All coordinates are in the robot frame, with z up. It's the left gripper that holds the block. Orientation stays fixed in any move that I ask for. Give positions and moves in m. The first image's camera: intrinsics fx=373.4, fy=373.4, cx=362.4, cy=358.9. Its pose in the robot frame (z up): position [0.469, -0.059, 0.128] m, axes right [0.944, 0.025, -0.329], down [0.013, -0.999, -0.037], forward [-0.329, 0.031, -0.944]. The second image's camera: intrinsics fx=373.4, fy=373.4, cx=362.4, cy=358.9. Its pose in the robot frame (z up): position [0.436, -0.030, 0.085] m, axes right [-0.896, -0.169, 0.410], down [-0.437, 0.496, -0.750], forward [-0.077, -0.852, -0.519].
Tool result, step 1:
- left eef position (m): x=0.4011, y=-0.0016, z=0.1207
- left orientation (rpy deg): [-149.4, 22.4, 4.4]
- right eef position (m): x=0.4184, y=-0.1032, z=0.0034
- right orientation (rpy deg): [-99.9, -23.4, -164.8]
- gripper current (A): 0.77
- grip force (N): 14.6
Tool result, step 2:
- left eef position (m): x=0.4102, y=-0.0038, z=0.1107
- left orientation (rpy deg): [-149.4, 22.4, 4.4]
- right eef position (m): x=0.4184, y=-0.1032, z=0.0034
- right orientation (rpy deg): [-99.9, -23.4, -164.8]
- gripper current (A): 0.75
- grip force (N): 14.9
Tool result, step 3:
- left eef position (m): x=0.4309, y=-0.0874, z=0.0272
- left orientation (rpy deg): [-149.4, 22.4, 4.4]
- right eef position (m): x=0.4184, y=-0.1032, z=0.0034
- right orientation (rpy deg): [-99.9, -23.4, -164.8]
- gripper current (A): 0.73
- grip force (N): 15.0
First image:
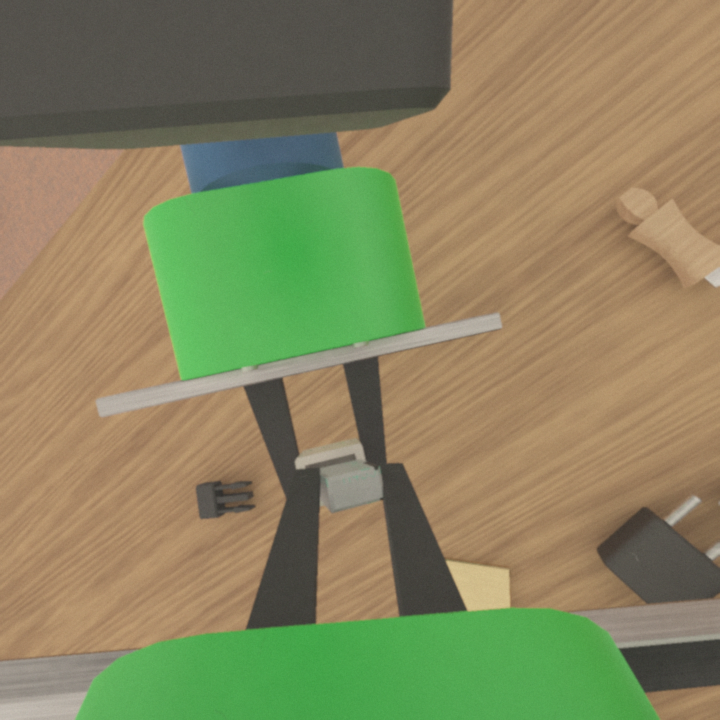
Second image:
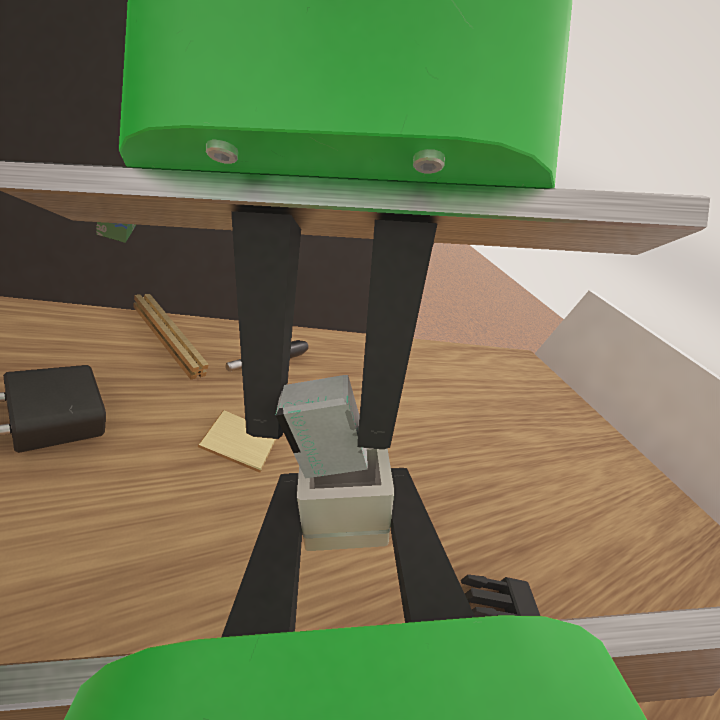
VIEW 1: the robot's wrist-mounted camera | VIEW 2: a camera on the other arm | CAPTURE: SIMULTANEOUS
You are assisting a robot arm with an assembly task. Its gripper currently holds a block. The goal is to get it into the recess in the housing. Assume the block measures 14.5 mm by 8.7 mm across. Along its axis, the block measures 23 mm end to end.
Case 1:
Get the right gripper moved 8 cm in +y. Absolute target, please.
x=0.4184, y=-0.0232, z=0.0034
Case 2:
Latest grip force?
15.0 N
